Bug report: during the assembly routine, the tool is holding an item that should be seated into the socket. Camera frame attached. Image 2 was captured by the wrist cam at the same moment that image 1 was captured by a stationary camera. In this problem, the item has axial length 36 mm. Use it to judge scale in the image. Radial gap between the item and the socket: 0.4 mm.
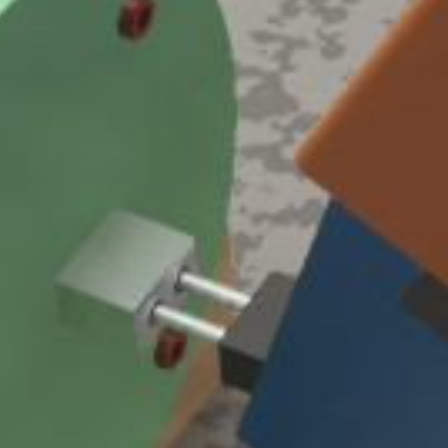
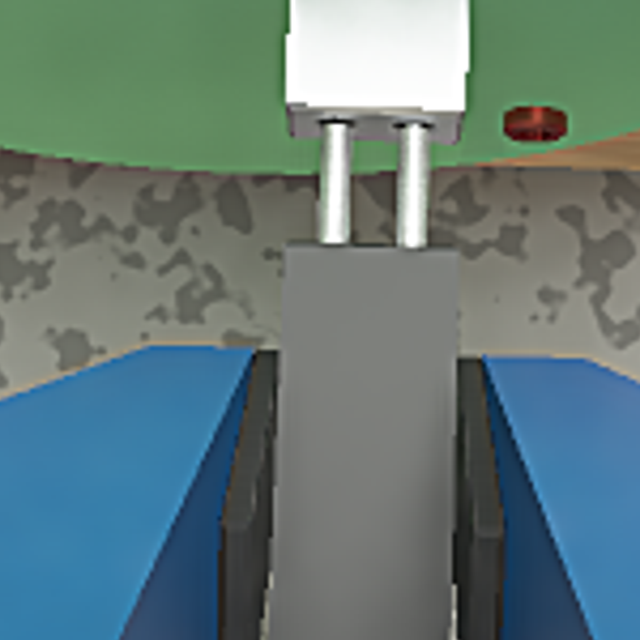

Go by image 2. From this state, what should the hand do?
It's lined up and straight, so push it straight in.

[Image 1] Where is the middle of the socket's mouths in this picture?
(169, 297)

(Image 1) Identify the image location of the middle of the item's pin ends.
(171, 296)

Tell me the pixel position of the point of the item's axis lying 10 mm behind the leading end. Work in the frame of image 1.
(257, 330)

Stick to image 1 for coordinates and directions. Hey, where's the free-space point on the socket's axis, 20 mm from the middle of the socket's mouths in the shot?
(343, 365)

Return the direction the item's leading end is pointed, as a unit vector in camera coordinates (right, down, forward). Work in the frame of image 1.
[-0.90, -0.36, 0.26]

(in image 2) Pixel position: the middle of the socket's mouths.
(374, 127)

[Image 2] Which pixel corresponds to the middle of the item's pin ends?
(375, 129)

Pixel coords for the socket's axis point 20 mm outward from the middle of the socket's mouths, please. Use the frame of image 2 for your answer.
(363, 425)

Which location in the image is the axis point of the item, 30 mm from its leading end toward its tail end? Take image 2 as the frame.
(361, 584)

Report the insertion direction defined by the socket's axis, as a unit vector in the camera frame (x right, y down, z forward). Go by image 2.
[0.03, -0.96, 0.26]

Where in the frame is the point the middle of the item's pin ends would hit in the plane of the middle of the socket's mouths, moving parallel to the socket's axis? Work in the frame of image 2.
(375, 127)

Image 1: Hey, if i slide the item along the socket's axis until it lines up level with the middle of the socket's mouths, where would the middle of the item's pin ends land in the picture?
(169, 296)
